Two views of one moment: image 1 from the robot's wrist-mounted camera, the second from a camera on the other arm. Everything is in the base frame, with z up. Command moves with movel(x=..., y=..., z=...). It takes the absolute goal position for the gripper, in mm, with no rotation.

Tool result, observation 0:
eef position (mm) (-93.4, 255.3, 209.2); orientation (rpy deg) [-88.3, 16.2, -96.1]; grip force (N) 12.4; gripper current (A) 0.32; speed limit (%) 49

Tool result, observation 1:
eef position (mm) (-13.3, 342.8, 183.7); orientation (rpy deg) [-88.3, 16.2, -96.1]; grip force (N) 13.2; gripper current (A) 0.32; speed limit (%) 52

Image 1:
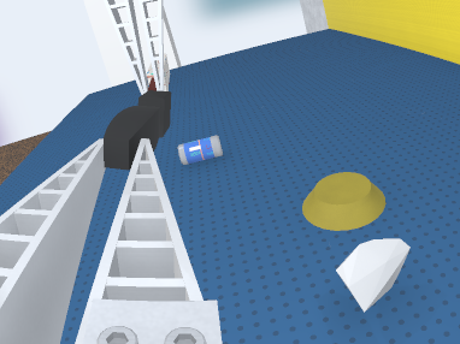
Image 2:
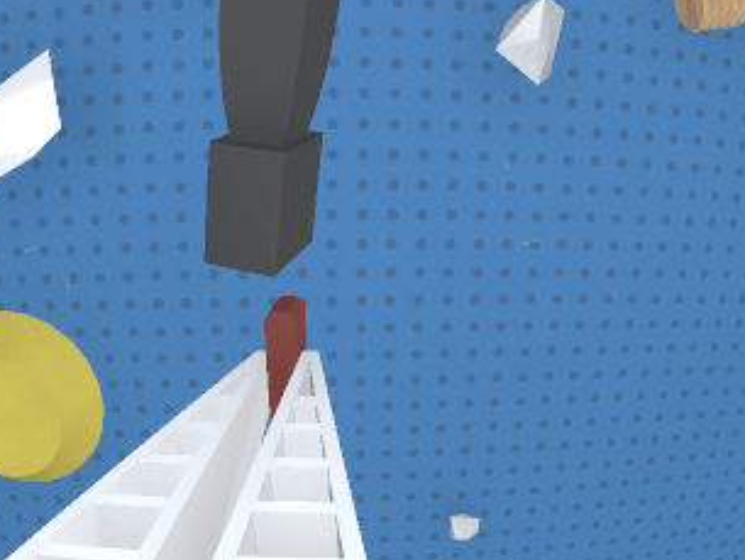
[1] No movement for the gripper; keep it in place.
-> movel(x=-13.3, y=342.8, z=183.7)
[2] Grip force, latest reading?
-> 13.2 N
